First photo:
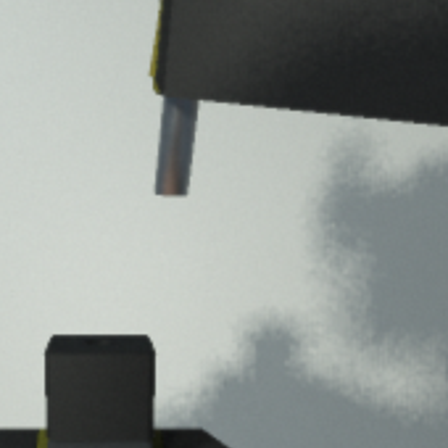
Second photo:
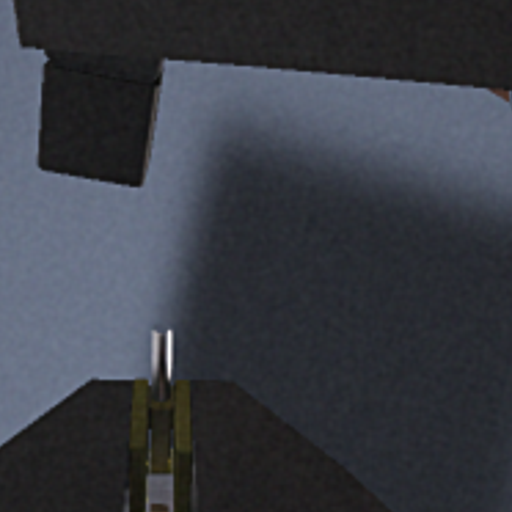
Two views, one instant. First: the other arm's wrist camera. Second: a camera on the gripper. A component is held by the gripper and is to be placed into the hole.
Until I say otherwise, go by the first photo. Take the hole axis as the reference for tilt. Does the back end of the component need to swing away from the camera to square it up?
Yes

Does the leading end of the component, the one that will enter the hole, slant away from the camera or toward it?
away

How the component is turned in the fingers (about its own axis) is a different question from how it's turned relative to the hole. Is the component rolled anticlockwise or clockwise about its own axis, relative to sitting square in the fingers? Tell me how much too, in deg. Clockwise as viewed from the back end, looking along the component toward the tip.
0°

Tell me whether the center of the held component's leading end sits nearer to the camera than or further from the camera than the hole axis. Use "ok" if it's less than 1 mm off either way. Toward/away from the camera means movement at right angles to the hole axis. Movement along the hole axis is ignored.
nearer

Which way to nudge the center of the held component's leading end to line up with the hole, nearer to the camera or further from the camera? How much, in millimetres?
further, 12.4 mm

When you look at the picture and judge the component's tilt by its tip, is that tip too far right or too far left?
The tip is too far left.

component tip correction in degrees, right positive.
4
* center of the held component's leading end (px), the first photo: [170, 194]
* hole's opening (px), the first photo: [100, 341]
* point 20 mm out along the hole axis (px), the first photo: [100, 190]
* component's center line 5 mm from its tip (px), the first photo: [176, 146]
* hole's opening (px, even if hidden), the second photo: [96, 164]
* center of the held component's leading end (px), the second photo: [162, 328]
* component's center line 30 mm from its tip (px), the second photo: [160, 491]
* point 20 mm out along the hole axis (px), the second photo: [82, 294]
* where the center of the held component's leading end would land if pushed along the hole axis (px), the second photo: [186, 199]
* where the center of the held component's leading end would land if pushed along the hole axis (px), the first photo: [164, 360]
